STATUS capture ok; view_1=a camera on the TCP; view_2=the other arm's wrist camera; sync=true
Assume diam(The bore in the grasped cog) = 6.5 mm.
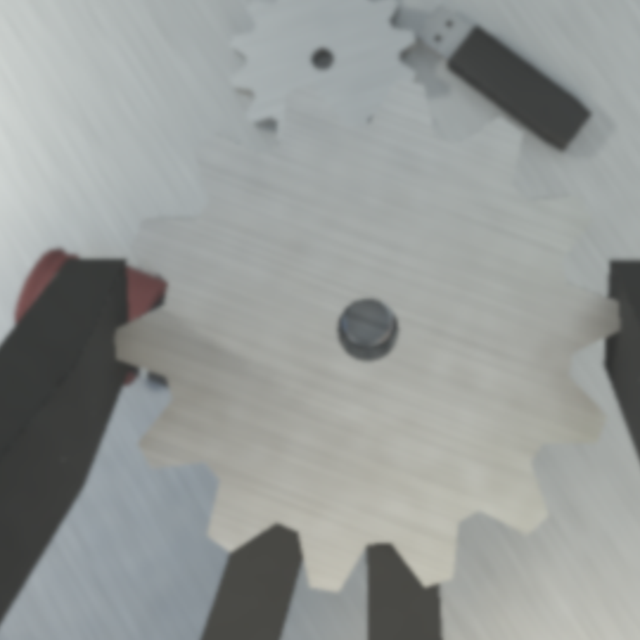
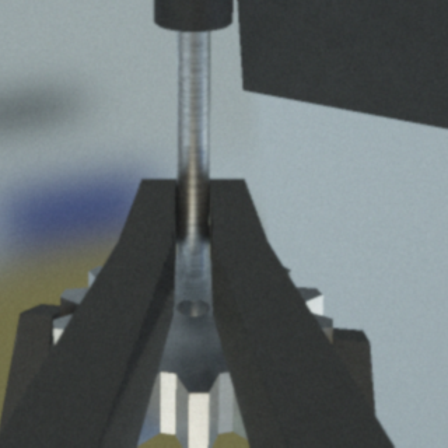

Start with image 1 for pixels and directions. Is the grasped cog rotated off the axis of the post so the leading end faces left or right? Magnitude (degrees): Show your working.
Leading end at (368, 319)
10 mm back along its center line: (368, 329)
If it were straight, that would be at (368, 321)
The difference has a component of 0.0 px left
At about 9.47 px/mm, that's 0.0 / 9.47 = 0.0 mm
Its back end leans asin(0.0 / 10) = 0° that way
Answer: 0°
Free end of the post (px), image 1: (368, 319)
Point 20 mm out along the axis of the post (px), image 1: (368, 323)
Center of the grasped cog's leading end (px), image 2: (193, 307)
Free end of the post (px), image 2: (193, 294)
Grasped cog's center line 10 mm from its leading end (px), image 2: (192, 355)
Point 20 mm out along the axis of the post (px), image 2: (192, 385)
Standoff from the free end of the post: 2.9 mm
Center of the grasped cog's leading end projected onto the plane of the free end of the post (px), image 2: (193, 293)
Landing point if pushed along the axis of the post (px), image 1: (368, 319)
